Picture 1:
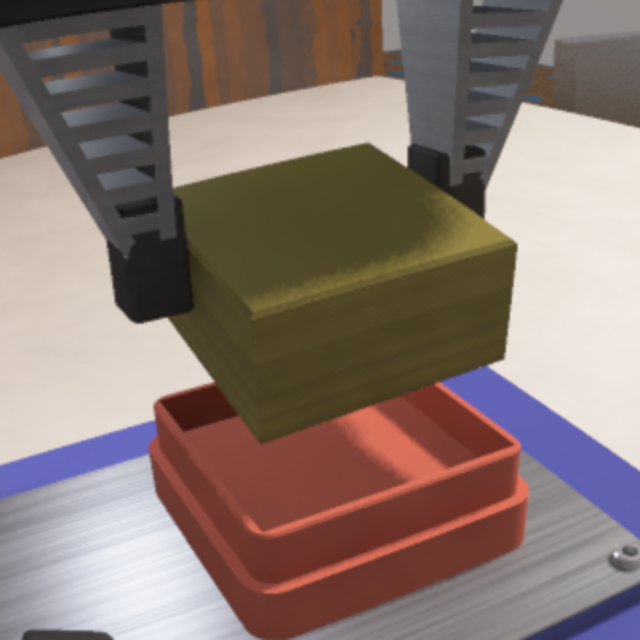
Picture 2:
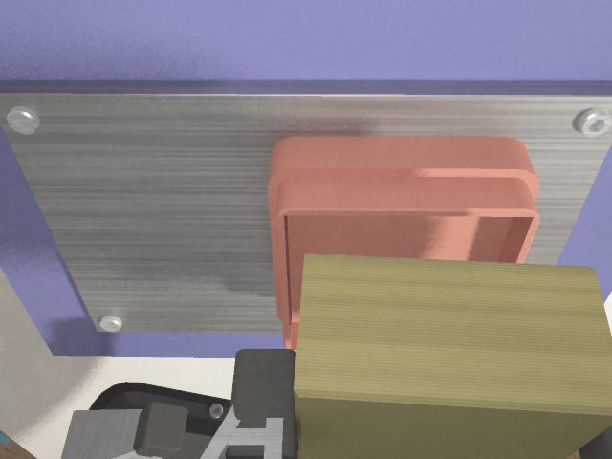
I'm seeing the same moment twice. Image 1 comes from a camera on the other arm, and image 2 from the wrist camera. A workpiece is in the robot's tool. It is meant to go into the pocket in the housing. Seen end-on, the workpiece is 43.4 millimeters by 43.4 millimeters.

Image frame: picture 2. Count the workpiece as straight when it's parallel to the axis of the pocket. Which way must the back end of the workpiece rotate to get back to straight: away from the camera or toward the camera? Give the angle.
Toward the camera, 8°
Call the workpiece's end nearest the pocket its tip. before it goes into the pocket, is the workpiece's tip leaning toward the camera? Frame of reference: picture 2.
yes
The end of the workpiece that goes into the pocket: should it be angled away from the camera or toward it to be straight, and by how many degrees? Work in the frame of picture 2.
Away from the camera, 8°
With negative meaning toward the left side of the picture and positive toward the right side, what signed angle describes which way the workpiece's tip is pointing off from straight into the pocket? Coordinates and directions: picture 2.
+4°
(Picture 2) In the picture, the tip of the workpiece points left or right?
right
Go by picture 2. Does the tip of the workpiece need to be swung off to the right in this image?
No.
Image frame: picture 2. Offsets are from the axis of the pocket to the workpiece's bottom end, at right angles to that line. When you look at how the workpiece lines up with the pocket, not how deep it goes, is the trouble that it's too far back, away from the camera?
No
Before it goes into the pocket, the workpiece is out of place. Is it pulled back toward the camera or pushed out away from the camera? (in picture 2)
Pulled back
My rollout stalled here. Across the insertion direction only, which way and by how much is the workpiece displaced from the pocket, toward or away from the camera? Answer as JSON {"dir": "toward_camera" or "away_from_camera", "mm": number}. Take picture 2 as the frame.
{"dir": "toward_camera", "mm": 6.7}
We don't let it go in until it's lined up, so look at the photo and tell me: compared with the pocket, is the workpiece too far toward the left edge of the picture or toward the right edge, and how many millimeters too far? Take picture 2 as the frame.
Toward the right edge, 5.0 mm
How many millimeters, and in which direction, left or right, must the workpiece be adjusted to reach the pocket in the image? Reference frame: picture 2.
5.0 mm, left
